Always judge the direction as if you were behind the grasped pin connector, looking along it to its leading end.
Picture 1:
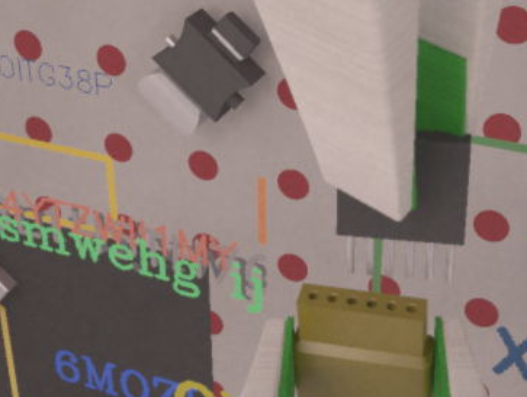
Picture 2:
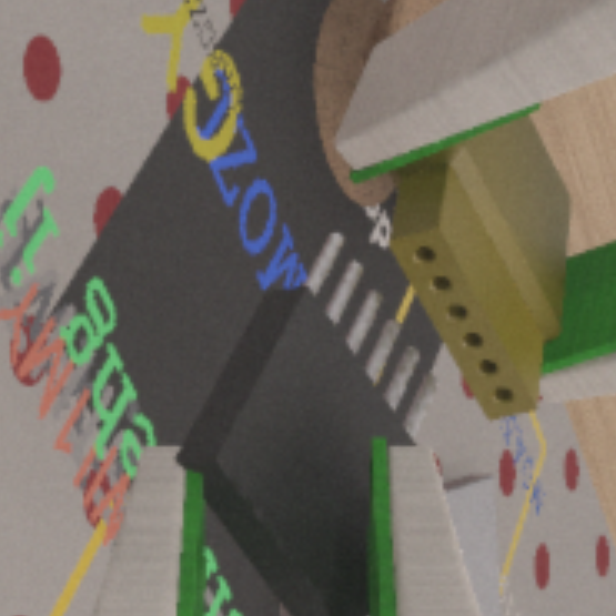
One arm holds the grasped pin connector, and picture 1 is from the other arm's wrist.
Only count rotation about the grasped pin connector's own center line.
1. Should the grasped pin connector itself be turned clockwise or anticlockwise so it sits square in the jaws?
Clockwise
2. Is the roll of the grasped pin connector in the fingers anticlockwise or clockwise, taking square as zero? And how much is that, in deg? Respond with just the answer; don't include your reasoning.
33° anticlockwise
